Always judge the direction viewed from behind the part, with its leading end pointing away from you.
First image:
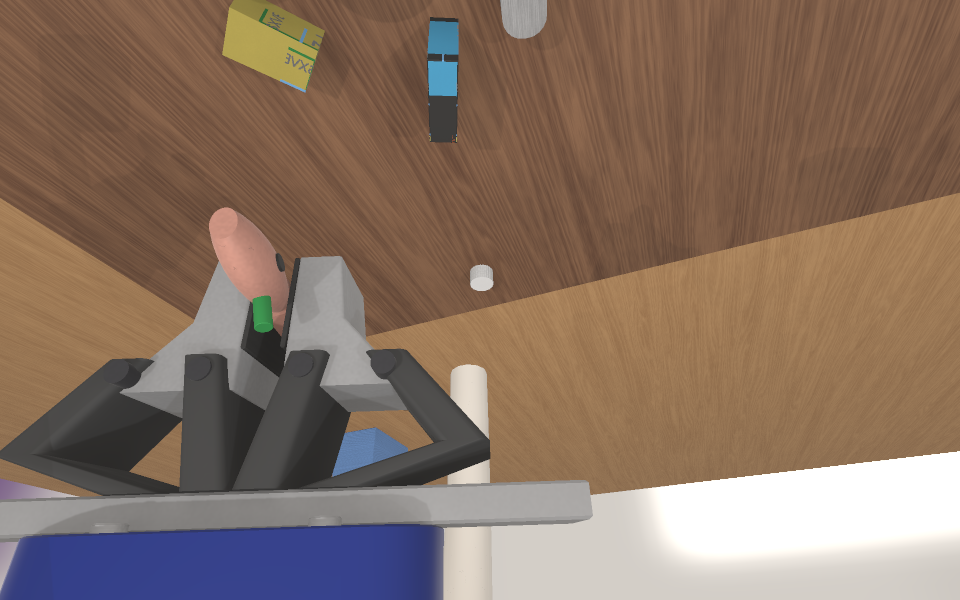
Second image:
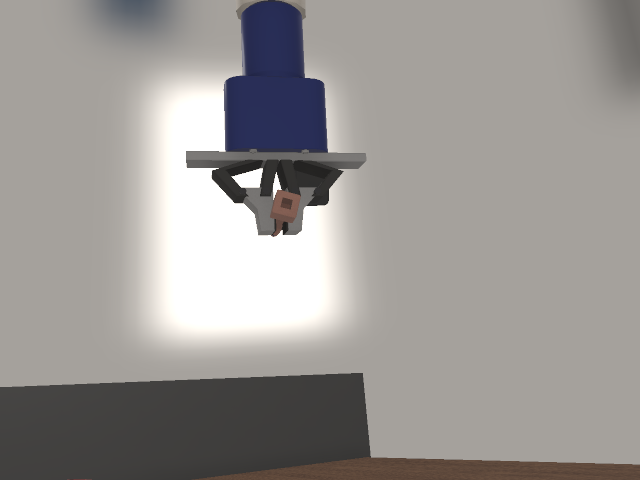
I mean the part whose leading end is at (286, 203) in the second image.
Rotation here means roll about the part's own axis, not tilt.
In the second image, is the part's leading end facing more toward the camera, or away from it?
Toward
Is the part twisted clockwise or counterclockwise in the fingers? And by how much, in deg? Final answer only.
16 degrees counterclockwise
